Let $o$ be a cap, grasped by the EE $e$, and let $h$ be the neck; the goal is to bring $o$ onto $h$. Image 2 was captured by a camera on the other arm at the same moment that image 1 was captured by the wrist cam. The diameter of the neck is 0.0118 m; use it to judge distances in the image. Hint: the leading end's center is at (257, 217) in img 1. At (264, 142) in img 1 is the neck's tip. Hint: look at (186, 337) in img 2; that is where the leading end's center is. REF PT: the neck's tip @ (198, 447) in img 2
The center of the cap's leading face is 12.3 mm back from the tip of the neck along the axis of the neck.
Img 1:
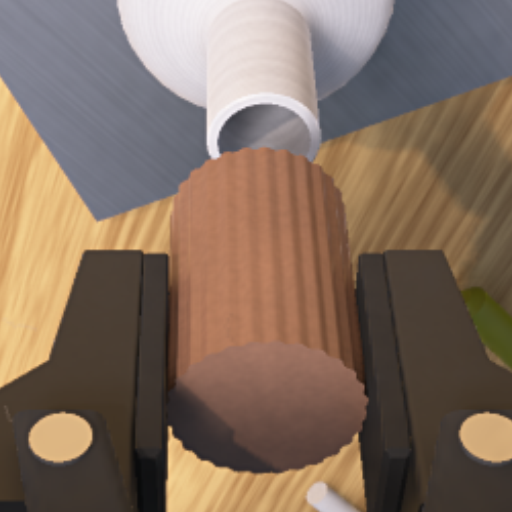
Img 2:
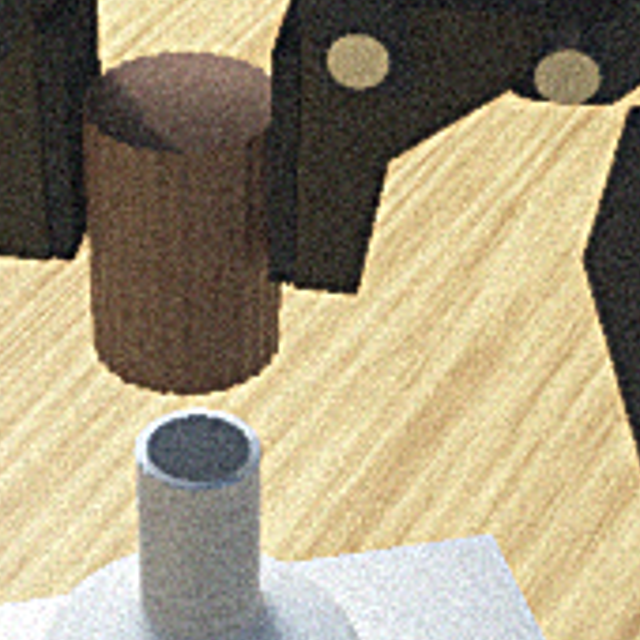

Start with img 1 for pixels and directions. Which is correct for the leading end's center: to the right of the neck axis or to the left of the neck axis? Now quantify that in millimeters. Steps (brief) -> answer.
Leading end at (257, 217), neck at (264, 142)
Gap along the axis ≈ 12.3 mm
Pushed straight on, it lands at (254, 139)
Its miss has a component of 9.8 px left
Scale that way ≈ 9.71 px/mm
Offset = 9.8 / 9.71 = 1.0 mm
Final answer: Left, 1.0 mm
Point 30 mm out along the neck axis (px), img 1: (275, 353)
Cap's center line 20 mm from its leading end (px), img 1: (264, 370)
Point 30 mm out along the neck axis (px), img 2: (194, 174)
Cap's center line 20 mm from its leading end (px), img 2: (183, 147)
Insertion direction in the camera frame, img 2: [0.07, 0.82, 0.57]
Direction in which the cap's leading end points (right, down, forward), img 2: [0.07, 0.82, 0.57]
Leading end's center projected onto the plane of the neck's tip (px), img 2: (187, 443)

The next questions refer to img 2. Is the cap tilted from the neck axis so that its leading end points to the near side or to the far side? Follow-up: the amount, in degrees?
0 deg
